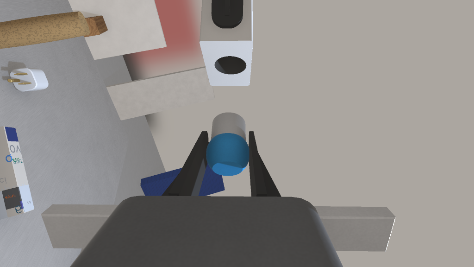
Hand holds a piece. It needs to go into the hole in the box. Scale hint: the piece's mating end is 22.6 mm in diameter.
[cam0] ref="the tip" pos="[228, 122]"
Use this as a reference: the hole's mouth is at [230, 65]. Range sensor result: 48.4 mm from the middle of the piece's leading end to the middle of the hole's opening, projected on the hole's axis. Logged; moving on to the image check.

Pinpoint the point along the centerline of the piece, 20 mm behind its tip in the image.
[228, 147]
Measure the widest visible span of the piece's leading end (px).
31 px
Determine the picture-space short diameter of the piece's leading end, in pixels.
20 px
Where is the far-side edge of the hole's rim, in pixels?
[230, 74]
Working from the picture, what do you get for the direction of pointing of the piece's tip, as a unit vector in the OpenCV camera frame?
[0.00, -0.80, 0.60]
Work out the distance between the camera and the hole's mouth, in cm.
18.6 cm
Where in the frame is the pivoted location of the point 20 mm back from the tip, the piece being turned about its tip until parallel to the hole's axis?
[228, 151]
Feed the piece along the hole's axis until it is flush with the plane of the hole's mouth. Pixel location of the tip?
[230, 61]
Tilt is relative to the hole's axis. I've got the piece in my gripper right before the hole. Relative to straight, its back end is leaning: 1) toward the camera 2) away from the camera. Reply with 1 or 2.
1
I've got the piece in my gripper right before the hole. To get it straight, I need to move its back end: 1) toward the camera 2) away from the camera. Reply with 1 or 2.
2
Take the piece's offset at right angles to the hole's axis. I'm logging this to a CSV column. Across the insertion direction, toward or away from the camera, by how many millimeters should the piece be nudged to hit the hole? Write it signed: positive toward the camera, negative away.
-5
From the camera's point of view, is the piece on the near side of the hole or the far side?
The near side.
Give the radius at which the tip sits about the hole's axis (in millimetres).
5 mm
